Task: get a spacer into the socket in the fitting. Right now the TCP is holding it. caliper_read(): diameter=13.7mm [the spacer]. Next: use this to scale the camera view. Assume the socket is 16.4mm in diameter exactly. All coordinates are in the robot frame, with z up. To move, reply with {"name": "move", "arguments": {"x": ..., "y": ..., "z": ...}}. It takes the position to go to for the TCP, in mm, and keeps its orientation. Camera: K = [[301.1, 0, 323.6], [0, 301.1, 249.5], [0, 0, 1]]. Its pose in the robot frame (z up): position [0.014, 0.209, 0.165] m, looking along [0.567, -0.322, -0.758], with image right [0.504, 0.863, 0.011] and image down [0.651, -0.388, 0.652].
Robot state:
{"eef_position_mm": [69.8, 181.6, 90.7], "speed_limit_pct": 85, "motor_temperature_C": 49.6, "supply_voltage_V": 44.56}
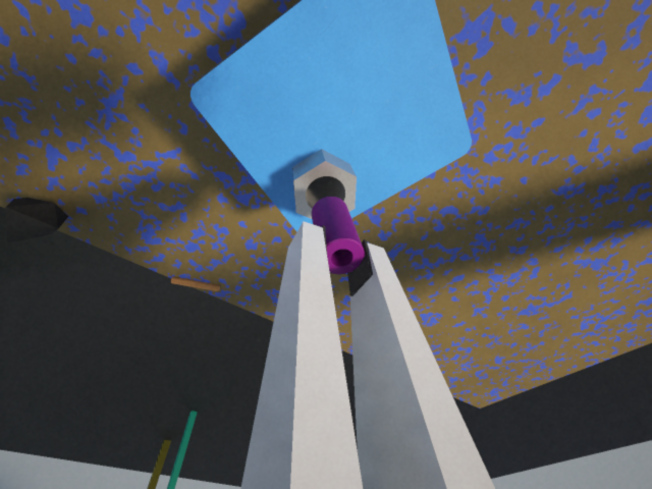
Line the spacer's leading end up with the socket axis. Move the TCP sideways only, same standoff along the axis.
{"name": "move", "arguments": {"x": 69.7, "y": 182.0, "z": 90.7}}

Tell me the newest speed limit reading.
85%
